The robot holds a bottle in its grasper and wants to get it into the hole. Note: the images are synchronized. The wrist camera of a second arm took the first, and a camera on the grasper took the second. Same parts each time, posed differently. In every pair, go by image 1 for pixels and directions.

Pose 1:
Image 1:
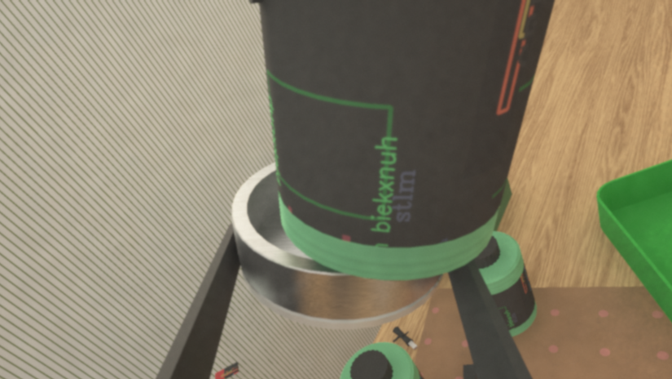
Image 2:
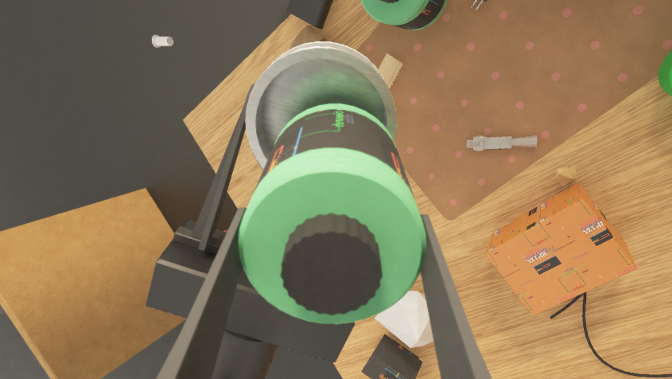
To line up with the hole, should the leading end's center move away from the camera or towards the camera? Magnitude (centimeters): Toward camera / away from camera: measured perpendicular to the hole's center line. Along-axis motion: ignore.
1.39 cm away
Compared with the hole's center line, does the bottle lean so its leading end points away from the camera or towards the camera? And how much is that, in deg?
0 deg

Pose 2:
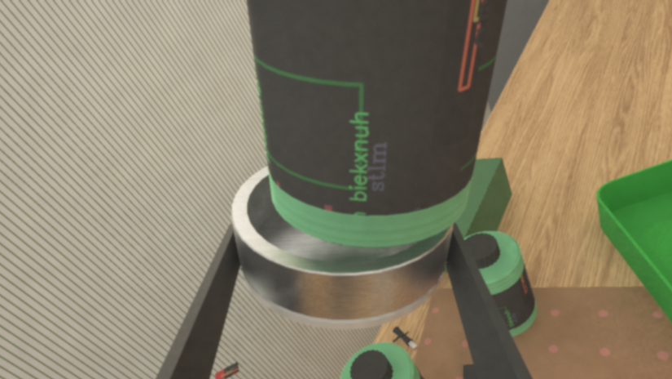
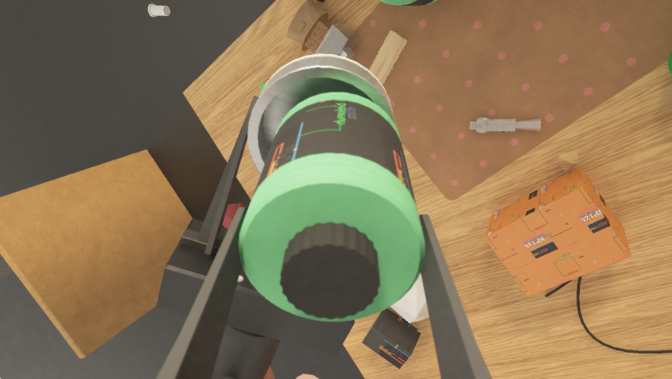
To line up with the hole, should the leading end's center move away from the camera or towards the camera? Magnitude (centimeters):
0.09 cm away
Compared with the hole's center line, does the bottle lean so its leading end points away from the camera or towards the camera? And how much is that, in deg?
0 deg

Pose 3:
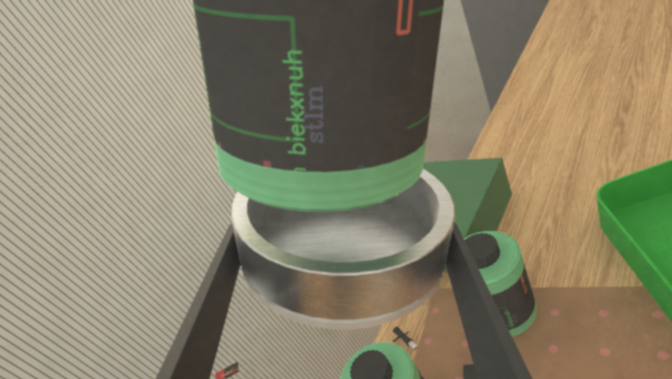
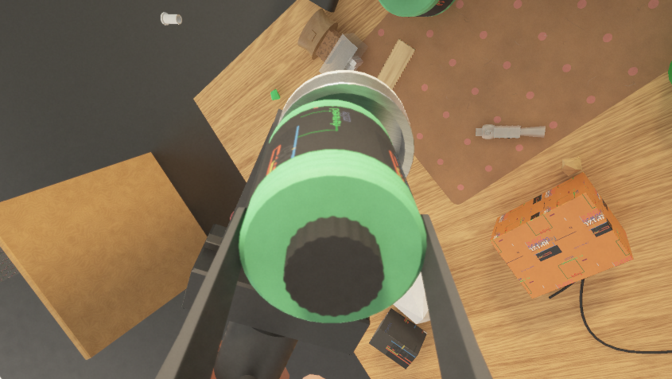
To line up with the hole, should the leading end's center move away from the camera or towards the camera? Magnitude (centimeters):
0.07 cm away
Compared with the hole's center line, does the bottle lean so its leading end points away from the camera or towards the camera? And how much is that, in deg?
4 deg towards
